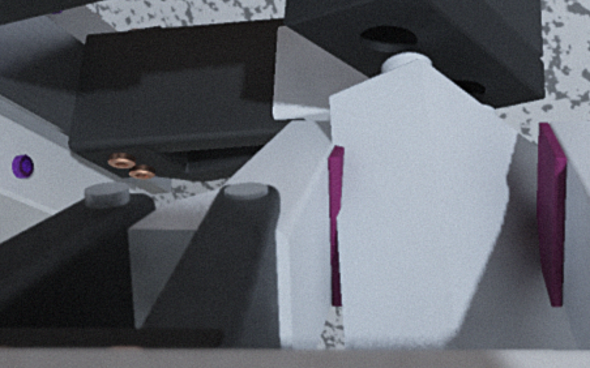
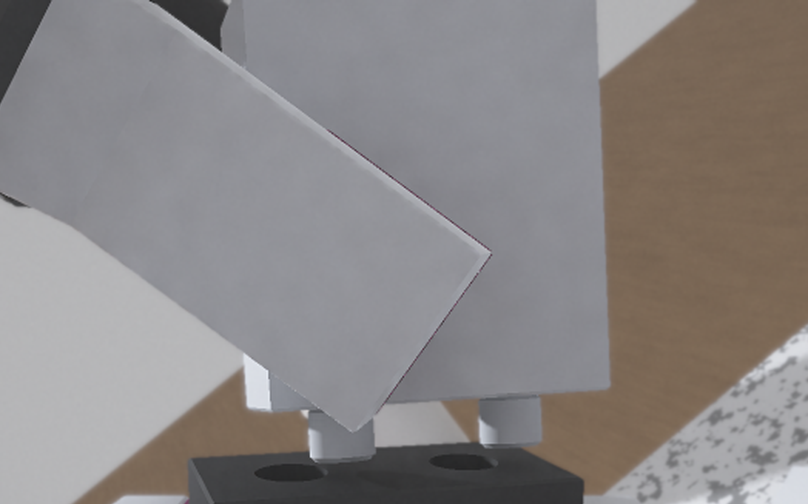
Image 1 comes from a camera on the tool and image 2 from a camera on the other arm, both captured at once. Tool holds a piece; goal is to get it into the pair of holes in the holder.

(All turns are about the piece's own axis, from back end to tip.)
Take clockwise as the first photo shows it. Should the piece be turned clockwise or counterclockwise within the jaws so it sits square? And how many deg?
Clockwise, 30 degrees
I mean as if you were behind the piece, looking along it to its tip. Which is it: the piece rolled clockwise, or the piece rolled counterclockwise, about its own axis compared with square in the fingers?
Counterclockwise
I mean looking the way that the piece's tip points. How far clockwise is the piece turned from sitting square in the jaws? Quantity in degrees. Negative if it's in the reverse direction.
-30
